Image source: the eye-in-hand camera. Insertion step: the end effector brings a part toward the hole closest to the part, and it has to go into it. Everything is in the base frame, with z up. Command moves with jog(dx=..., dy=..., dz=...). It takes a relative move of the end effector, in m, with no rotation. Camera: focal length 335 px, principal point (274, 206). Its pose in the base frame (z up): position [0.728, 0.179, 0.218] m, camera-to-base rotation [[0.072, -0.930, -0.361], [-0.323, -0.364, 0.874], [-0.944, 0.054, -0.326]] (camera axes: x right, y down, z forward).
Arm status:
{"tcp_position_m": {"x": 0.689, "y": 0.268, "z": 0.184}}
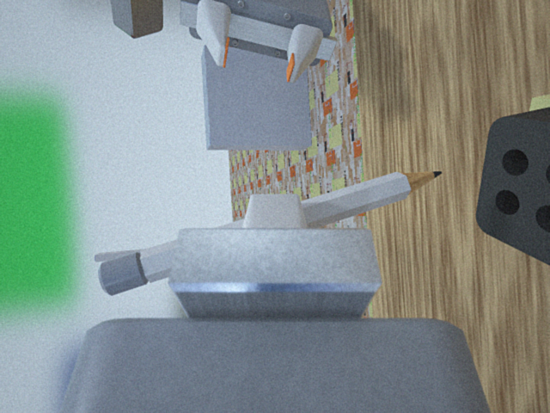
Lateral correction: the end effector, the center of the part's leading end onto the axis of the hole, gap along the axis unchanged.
jog(dx=-0.003, dy=-0.001, dz=-0.001)
